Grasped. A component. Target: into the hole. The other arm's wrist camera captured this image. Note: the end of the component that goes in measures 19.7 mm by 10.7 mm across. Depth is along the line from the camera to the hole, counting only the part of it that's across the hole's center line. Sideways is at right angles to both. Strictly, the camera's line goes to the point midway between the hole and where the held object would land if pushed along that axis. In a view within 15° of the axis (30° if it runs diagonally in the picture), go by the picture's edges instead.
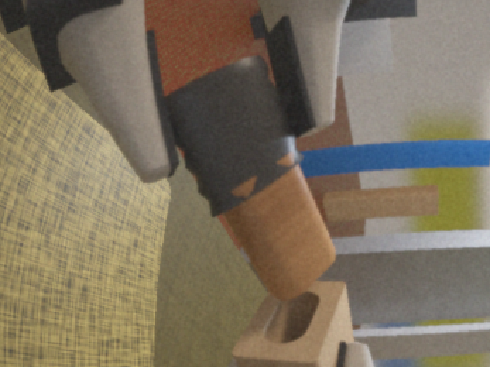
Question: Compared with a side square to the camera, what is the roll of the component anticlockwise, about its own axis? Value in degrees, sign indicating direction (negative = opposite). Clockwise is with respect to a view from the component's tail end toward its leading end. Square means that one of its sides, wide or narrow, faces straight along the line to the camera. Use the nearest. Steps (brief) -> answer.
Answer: Across its leading end, its midline runs from (279, 299) to (329, 250)
Square to the camera, that would run from (272, 292) to (338, 255)
So it's rolled about 28° anticlockwise
Final answer: 28
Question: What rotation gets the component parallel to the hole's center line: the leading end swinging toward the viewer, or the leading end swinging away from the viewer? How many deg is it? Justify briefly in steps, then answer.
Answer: If it were straight, the component would be seen about 61° from end-on
It's seen about 60° from end-on
Its tail end leans 61 - 60 = 1° toward the viewer, so its leading end points away from the viewer
Final answer: toward, 1°
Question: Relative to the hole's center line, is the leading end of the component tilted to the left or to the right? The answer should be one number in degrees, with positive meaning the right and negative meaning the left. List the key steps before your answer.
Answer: Leading end at (305, 273)
30 mm back along its center line: (248, 161)
If it were straight, that would be at (284, 148)
The difference has a component of 37.0 px to the left
At about 4.87 px/mm, that's 37.0 / 4.87 = 7.6 mm
Its tail end leans asin(7.6 / 30) = 15° that way, so its leading end points to the right
Final answer: 15
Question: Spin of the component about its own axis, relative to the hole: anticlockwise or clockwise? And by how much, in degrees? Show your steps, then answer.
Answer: Across its leading end, its midline runs from (279, 299) to (329, 250)
Matched to the hole, that would run from (294, 300) to (314, 251)
So it's rolled about 29° clockwise
Final answer: clockwise, 29°
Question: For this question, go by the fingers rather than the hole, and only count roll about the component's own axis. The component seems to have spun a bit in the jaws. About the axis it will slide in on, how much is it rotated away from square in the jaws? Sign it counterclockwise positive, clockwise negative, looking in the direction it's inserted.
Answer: 8°
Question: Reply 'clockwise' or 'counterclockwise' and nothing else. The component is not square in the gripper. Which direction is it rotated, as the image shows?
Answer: counterclockwise
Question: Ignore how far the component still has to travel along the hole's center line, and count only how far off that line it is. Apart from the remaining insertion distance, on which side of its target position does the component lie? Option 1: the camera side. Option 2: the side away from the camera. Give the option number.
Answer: 2
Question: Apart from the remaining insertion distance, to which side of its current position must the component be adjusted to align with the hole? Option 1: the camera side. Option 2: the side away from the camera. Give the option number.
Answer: 1
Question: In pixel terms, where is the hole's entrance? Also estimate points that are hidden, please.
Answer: (292, 315)
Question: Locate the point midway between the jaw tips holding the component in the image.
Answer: (242, 149)
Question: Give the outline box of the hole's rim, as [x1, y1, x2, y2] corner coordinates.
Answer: [263, 291, 319, 343]
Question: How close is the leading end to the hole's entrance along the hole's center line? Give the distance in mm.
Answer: 6.8 mm
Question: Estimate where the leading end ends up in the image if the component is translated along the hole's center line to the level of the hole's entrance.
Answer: (309, 296)
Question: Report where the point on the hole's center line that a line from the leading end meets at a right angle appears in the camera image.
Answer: (286, 291)
